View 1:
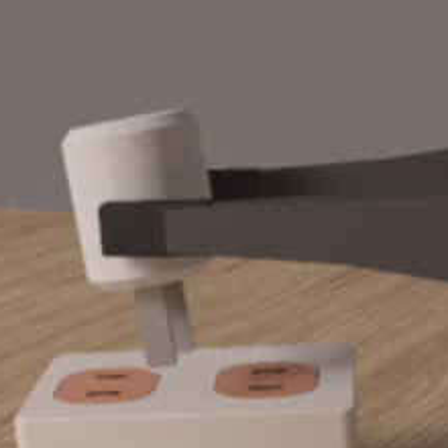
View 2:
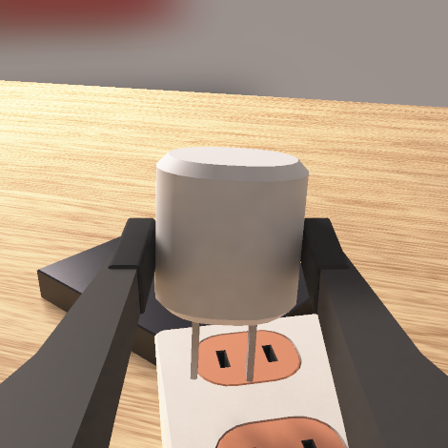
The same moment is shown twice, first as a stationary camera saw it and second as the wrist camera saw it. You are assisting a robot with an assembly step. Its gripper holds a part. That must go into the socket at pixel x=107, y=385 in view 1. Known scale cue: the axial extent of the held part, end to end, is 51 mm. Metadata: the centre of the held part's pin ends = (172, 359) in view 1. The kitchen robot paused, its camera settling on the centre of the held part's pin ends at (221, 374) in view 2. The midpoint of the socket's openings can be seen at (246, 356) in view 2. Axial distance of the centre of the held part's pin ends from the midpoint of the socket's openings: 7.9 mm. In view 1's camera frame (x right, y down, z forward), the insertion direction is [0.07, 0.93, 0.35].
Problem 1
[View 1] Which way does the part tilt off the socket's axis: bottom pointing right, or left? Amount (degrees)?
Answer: 6° right
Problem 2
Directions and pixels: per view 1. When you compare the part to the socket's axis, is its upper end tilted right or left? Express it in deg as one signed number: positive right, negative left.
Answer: -6
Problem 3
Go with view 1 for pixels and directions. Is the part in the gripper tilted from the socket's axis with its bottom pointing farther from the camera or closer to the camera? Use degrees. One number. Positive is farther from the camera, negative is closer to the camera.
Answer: -5
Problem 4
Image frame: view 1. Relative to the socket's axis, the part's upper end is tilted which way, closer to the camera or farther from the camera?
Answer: Farther
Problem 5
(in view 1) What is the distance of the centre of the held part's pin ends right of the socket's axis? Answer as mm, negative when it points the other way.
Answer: +14
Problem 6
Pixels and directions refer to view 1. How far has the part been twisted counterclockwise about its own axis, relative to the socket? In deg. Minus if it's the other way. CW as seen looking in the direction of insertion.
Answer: -11
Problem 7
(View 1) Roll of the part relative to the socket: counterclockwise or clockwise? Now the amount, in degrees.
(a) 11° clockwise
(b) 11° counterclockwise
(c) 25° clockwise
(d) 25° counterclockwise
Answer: a
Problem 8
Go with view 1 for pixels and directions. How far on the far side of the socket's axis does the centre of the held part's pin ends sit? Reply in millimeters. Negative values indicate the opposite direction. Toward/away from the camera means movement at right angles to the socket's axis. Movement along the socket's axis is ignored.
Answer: -12
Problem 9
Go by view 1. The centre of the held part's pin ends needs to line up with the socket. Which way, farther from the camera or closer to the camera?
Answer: Farther
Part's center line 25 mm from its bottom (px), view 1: (150, 243)
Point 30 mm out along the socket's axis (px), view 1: (95, 251)
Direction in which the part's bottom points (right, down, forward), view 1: [0.17, 0.95, 0.27]
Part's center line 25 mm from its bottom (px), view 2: (227, 273)
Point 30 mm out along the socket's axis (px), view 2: (248, 255)
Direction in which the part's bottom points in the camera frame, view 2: [-0.05, 0.95, 0.32]
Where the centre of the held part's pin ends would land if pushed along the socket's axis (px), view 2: (221, 401)
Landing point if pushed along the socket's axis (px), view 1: (174, 395)
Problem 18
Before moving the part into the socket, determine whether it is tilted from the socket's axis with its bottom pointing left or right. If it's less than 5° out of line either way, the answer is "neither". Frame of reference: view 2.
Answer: neither
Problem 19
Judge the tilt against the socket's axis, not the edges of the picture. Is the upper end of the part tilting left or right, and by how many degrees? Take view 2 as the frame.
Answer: Right, 3 degrees
